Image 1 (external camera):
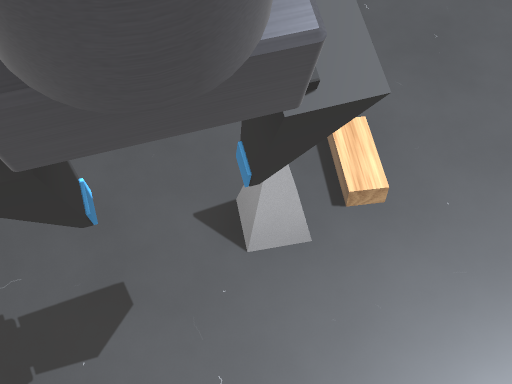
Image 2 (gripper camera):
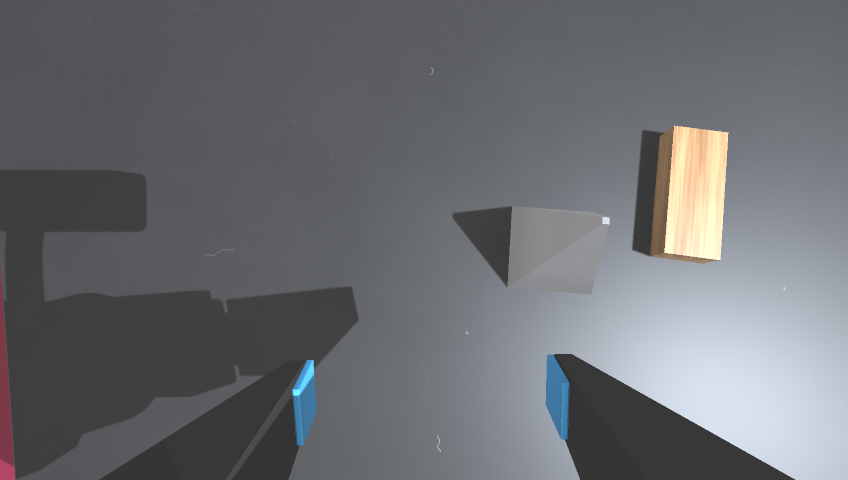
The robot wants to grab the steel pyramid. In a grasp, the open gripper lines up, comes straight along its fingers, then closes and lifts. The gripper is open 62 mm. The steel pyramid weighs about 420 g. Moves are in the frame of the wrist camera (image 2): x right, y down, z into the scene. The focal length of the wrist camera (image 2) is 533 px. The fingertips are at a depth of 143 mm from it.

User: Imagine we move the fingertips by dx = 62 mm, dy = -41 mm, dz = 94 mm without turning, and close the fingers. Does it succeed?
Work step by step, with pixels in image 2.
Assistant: Open fingertips: (498, 234) and (637, 231)
Their height above the table: 35 mm
Way in: clear.
The fingers overlap it by 40 mm from their tips.
Width at the pads: 26 mm
Once gripped, the pads press on it about 15° from head-on.
Weight: about 420 g
Center of mass: (562, 243)
The pads can hold that.
Answer: Yes.

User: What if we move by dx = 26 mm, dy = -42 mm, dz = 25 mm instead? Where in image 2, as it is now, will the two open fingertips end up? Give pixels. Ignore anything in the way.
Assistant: (413, 231) and (610, 226)

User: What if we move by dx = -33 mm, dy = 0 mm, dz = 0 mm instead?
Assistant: (194, 384) and (424, 379)
